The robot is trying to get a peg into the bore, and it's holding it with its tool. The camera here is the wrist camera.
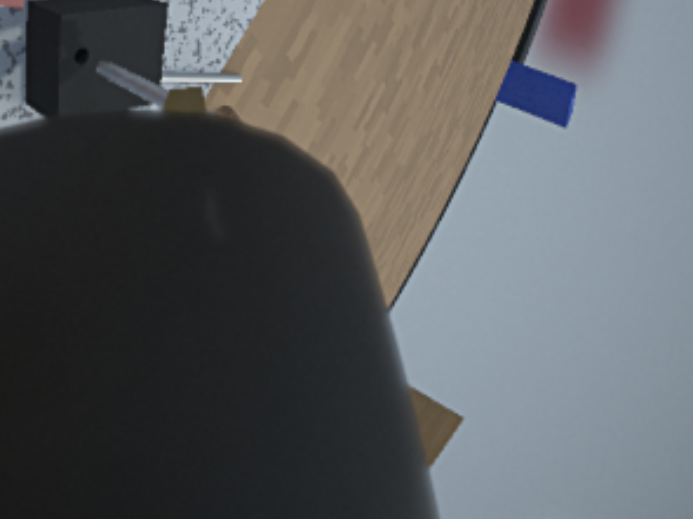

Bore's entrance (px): [81, 56]
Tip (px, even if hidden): [102, 67]
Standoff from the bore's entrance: 12.5 mm
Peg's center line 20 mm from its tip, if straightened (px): [140, 86]
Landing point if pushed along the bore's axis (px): [81, 56]
